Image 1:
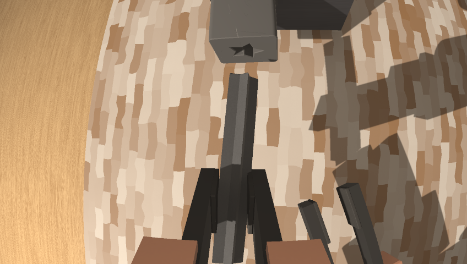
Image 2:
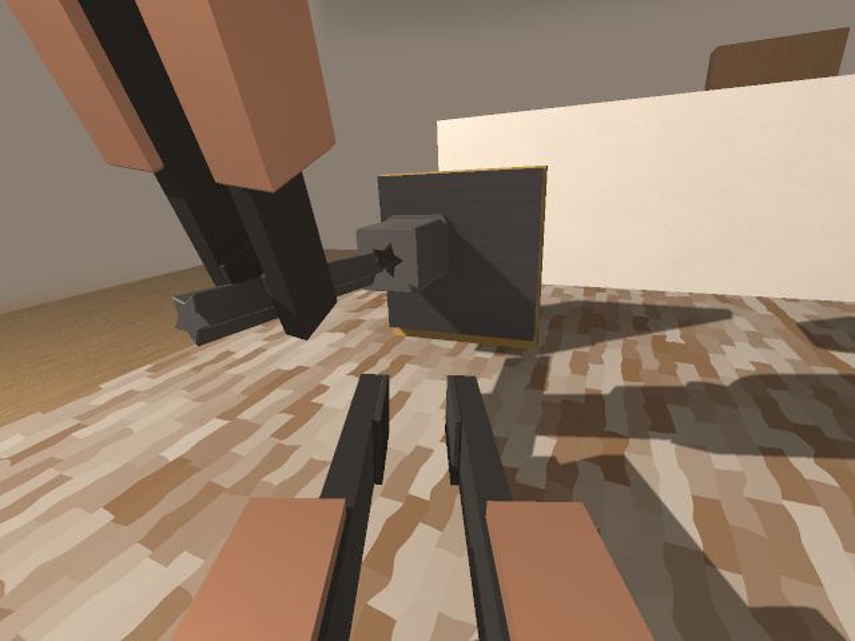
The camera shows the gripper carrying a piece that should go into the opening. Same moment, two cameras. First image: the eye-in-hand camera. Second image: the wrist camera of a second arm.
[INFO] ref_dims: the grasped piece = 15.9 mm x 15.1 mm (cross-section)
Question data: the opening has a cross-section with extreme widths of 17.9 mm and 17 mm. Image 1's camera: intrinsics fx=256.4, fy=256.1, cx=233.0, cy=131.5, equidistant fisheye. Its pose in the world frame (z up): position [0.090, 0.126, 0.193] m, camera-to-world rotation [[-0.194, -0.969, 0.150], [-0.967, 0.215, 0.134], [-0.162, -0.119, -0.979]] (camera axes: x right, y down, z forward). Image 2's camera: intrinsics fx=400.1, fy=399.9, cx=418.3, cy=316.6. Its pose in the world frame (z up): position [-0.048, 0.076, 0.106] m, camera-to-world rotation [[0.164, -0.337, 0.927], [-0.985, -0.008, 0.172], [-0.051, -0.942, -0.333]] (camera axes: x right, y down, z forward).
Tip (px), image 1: (242, 77)
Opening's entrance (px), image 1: (245, 51)
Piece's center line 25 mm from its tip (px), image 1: (238, 123)
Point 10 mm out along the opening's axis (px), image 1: (245, 68)
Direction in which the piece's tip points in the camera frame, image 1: [0.09, -0.98, 0.17]
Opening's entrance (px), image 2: (387, 260)
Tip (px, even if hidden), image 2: (370, 267)
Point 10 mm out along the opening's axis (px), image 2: (378, 265)
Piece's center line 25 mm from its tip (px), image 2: (339, 276)
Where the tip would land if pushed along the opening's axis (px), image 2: (383, 260)
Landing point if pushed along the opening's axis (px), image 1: (242, 51)
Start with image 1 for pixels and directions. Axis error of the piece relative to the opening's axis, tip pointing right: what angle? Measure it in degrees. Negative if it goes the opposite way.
+4.1
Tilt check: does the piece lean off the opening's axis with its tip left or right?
Right
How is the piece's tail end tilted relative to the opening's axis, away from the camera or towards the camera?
Towards
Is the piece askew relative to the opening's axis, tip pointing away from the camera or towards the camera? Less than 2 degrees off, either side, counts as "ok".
Away
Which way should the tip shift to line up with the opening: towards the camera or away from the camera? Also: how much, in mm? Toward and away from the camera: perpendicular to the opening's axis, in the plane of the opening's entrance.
0 mm
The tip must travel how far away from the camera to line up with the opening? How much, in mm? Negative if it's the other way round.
0
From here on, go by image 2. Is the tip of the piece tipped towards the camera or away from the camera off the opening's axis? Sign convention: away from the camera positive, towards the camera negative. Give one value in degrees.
-1.9
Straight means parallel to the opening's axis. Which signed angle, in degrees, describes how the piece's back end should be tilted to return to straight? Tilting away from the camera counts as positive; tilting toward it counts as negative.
-1.9°
